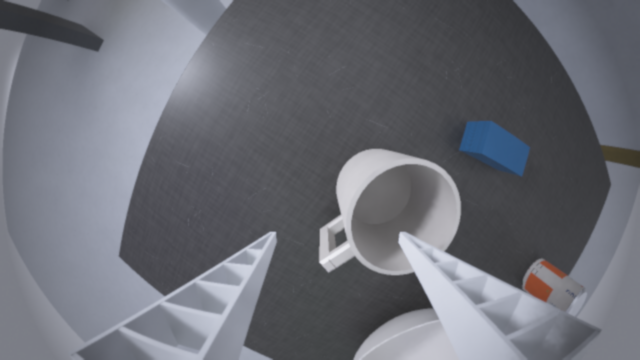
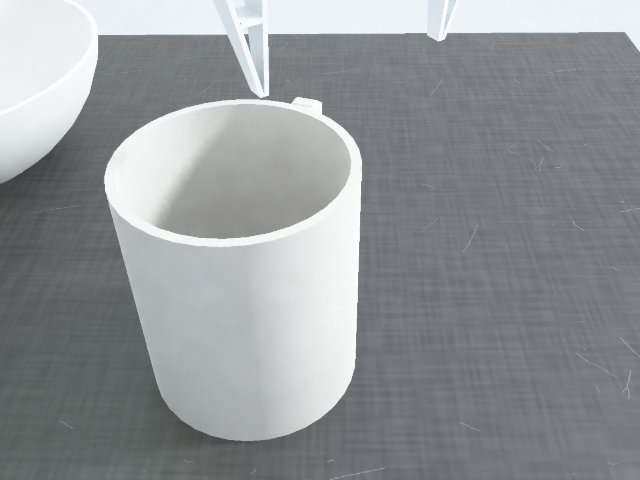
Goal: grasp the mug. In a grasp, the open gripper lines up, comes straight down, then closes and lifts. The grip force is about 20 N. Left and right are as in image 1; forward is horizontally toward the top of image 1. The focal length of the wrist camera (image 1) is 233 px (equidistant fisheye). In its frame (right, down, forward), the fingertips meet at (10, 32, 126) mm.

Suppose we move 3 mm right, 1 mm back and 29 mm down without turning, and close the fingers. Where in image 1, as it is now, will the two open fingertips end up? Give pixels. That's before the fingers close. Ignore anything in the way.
(288, 221) and (391, 221)

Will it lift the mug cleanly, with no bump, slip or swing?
Yes.
